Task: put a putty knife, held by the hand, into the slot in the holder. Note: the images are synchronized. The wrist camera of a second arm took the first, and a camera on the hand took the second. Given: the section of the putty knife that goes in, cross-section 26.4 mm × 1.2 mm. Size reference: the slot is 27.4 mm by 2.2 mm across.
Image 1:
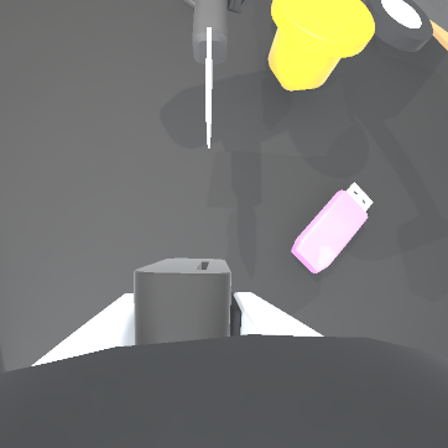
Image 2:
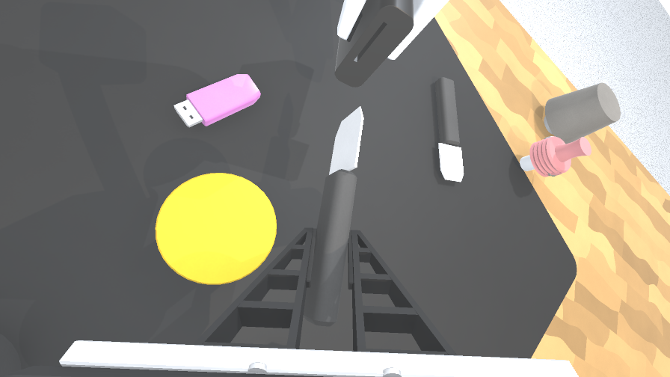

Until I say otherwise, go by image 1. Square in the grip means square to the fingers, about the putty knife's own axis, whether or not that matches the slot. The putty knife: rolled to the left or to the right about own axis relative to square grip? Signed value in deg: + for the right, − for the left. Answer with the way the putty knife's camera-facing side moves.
-27
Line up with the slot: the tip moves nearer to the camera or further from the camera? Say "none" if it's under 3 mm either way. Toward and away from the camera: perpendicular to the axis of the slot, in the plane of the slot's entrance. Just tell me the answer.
Nearer
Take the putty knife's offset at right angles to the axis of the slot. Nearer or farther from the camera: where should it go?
nearer
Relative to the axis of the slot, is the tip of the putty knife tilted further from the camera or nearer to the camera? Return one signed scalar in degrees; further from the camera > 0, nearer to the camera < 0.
-8
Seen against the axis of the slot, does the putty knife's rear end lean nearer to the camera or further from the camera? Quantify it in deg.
8° further
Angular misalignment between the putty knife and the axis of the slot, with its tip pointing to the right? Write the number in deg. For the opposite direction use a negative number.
0
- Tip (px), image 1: (208, 136)
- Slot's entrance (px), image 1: (203, 265)
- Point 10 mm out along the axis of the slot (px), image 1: (204, 224)
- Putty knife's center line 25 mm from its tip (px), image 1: (209, 70)
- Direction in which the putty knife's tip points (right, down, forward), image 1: [-0.02, 1.00, 0.01]
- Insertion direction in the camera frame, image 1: [-0.02, 0.99, 0.14]
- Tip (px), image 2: (350, 114)
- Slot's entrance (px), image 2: (369, 43)
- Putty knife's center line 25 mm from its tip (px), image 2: (343, 159)
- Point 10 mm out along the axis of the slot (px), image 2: (368, 57)
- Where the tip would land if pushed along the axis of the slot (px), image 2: (355, 61)
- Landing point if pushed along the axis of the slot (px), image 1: (205, 261)
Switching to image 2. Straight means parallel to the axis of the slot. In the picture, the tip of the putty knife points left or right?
right
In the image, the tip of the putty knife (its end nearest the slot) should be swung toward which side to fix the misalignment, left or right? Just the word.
left
